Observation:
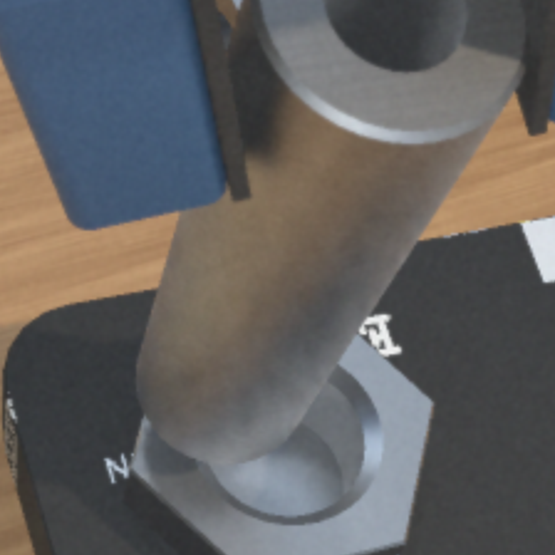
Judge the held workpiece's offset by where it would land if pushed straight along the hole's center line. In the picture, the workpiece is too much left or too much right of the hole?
Too much left

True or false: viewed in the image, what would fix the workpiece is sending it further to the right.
True

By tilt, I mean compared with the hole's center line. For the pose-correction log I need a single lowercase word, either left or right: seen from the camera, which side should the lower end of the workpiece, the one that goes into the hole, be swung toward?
right

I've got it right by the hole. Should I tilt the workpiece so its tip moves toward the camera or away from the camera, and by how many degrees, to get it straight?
Tip toward the camera, 7°

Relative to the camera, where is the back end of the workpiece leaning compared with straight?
Toward the camera
